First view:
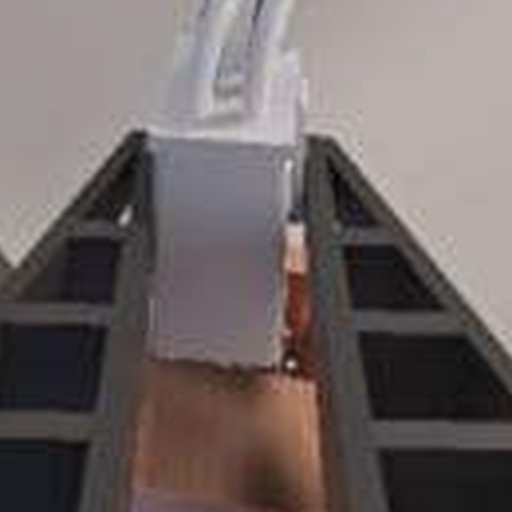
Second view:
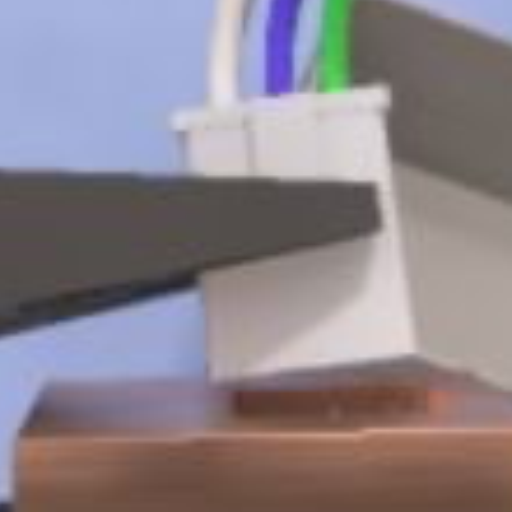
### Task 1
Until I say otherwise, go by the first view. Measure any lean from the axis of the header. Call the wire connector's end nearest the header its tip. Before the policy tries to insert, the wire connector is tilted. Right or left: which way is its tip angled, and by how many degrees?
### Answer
Right, 8.7 degrees
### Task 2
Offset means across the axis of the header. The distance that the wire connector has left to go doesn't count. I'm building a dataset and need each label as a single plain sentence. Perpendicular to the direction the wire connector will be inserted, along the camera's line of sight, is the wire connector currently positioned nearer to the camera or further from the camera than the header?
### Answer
It is positioned nearer to the camera.
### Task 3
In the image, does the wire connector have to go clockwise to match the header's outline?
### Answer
No.
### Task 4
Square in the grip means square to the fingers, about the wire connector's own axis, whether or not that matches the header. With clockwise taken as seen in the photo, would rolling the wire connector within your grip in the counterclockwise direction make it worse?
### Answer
No
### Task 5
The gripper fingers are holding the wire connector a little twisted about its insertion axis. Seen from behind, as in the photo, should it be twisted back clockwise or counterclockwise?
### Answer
Counterclockwise
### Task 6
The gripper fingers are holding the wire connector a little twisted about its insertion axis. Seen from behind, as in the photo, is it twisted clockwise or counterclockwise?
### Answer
Clockwise
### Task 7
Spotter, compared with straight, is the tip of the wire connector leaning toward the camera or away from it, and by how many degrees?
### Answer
Away from the camera, 7.1°
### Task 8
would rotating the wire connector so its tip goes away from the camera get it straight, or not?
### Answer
no
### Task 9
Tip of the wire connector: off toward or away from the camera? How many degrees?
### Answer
Away, 7.1°
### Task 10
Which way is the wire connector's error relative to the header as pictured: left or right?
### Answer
Left
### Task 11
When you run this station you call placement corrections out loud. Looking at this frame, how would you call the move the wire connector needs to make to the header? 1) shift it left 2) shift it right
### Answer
2
